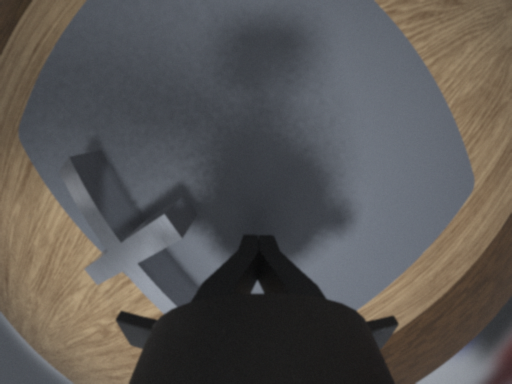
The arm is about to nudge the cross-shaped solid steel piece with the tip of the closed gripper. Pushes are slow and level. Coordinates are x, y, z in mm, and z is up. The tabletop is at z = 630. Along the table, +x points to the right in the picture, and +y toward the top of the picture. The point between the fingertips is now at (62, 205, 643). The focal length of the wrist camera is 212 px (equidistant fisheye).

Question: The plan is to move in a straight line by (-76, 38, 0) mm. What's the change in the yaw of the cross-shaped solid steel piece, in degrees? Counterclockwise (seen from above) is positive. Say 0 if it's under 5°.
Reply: 42

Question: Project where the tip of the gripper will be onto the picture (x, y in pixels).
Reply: (134, 190)

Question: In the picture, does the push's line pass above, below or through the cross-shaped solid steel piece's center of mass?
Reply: Above it
